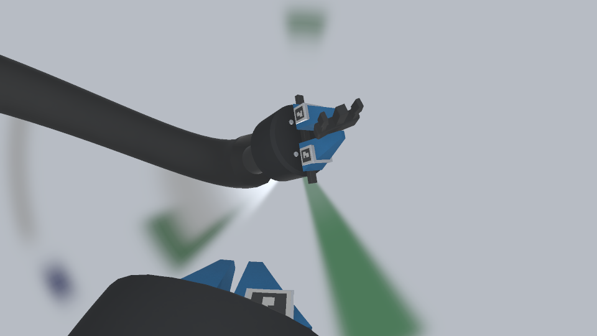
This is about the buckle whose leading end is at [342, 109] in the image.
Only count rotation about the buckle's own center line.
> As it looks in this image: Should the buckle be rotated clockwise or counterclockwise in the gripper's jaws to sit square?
Clockwise

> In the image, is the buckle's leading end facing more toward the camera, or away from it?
Toward

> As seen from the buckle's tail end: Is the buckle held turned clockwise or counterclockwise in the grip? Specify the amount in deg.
14° clockwise

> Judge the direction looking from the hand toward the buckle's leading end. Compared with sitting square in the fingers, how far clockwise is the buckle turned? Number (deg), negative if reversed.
+14

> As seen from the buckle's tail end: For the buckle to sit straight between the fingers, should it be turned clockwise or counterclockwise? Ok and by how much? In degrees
14° counterclockwise
